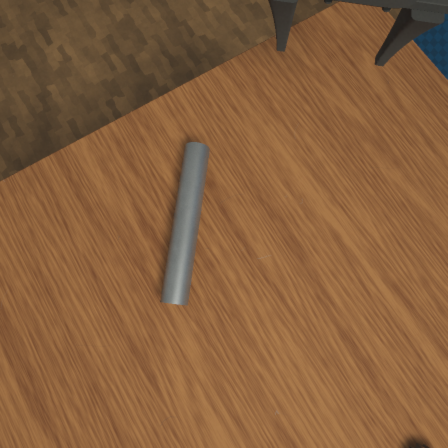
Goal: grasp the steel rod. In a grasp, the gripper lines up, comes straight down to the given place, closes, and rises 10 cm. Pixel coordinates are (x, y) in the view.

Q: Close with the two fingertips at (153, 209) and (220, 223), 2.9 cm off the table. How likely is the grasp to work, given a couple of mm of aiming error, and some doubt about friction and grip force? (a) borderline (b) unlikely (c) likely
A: b
